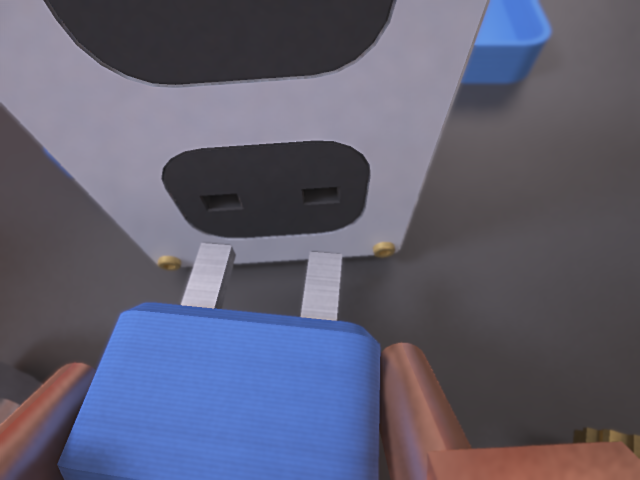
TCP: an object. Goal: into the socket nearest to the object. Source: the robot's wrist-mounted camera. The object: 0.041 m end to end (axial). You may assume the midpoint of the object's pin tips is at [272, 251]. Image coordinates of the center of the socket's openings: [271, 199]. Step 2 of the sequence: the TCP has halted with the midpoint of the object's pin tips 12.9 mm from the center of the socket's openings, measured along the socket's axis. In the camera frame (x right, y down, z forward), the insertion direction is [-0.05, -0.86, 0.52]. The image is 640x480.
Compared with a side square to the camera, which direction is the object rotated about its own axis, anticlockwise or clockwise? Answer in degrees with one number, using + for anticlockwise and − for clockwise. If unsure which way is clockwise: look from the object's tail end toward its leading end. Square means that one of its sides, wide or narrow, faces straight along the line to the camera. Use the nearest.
13.7
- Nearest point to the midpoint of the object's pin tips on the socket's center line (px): [271, 251]
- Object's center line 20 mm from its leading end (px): [251, 352]

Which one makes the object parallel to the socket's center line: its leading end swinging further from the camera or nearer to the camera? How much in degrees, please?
0.9° nearer

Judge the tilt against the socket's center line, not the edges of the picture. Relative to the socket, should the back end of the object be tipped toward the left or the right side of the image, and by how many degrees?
Toward the right side, 9.8 degrees
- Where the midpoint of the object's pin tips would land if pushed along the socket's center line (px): [272, 199]
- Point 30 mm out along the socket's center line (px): [270, 336]
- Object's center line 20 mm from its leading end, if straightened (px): [271, 353]
